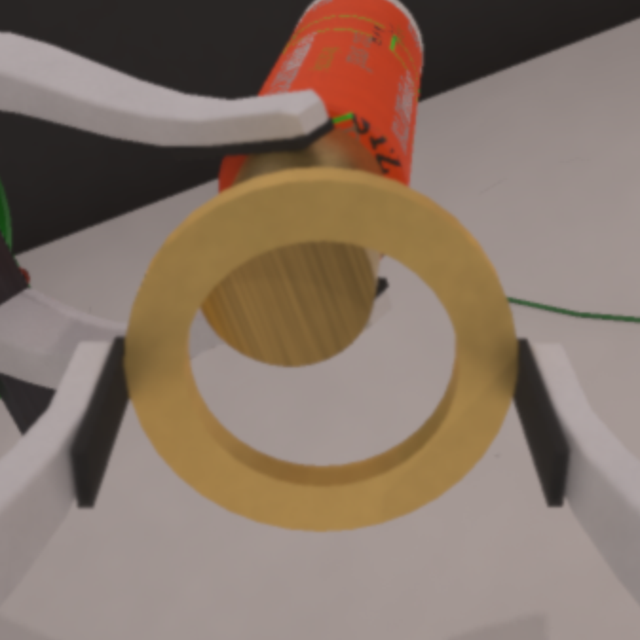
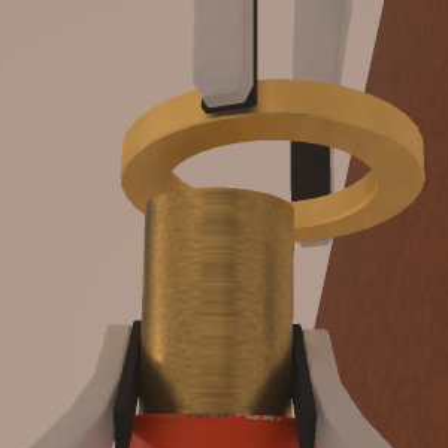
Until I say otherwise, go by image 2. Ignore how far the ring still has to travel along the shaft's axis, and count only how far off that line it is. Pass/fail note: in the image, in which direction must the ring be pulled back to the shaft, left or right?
Left
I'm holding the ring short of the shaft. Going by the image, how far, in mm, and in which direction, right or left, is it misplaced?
8 mm, right
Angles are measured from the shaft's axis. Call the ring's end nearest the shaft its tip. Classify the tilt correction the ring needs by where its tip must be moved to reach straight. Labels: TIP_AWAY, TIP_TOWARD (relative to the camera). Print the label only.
TIP_AWAY
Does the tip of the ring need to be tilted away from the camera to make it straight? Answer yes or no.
yes
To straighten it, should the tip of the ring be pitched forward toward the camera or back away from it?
The tip should be pitched back away from the camera.
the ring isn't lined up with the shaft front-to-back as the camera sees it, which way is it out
back, away from the camera
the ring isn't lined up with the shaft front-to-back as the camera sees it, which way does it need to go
forward, toward the camera
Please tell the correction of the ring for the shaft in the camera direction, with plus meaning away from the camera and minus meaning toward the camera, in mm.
-3 mm
